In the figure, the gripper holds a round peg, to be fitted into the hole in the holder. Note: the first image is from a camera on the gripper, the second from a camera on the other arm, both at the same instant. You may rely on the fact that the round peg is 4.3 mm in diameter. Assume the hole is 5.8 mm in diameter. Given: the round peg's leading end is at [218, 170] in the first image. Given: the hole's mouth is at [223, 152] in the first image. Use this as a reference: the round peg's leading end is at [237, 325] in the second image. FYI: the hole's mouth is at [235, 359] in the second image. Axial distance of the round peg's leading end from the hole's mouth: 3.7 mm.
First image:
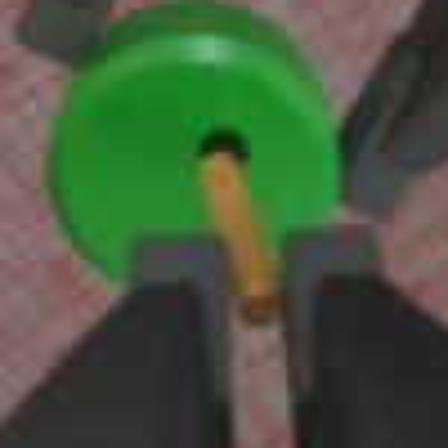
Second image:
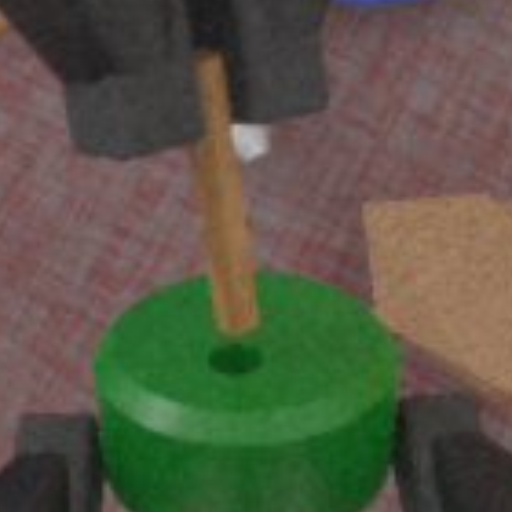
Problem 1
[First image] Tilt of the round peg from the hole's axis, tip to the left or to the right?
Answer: Left

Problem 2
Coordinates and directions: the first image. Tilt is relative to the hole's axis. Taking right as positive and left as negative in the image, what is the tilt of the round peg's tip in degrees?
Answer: -7°

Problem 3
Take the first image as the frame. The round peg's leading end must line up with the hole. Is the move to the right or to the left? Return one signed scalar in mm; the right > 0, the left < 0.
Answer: 0.6

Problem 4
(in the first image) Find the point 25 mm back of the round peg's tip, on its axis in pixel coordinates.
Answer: [256, 288]

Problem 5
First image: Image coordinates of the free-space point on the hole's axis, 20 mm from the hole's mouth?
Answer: [227, 239]

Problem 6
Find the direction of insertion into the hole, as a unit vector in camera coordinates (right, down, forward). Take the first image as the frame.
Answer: [0.01, -0.33, 0.94]

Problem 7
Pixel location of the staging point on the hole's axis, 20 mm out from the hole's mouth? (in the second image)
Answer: [230, 178]

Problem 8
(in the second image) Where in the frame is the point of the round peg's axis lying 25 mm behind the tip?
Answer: [202, 95]

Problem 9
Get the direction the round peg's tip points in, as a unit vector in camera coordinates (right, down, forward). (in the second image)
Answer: [0.15, 0.85, 0.50]

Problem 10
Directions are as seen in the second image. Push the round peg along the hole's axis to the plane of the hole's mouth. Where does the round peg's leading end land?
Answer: [238, 355]

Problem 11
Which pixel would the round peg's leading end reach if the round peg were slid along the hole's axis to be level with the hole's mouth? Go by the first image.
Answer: [218, 155]
